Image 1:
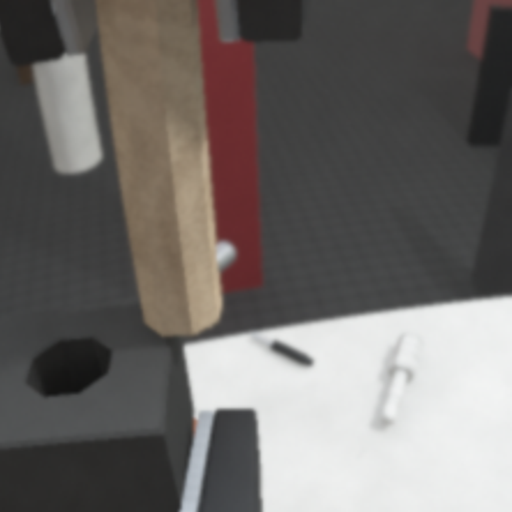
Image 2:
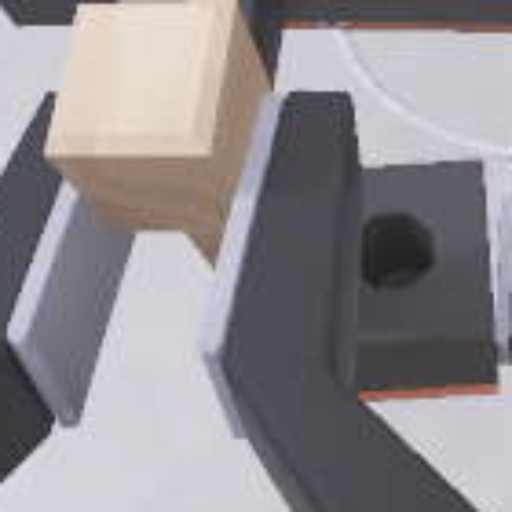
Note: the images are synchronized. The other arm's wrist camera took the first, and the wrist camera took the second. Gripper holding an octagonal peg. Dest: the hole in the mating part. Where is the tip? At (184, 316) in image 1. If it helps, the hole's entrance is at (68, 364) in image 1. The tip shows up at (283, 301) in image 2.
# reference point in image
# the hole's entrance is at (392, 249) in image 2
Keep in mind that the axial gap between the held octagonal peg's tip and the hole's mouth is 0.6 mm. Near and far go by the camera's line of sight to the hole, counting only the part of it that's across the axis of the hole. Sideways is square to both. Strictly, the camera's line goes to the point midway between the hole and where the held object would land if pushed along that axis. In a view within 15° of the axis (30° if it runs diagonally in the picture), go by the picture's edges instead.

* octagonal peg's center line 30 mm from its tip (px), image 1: (149, 24)
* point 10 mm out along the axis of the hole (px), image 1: (43, 282)
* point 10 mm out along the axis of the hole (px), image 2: (380, 210)
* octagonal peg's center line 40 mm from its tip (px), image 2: (174, 131)
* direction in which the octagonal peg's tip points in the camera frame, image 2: [-0.02, 0.32, 0.95]
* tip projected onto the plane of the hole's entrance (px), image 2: (284, 303)
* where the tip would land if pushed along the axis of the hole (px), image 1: (184, 321)
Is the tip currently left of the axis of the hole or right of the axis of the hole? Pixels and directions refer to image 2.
left
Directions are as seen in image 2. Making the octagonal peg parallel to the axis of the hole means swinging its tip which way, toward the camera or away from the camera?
toward
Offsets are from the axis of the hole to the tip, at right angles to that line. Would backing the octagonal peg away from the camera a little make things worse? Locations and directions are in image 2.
No
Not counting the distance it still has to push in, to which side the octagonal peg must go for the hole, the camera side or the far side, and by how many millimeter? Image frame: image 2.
To the far side, 0.8 mm.
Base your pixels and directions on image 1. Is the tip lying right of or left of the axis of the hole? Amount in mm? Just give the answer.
right, 12.5 mm
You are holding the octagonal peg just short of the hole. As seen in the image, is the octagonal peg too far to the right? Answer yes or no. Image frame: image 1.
Yes
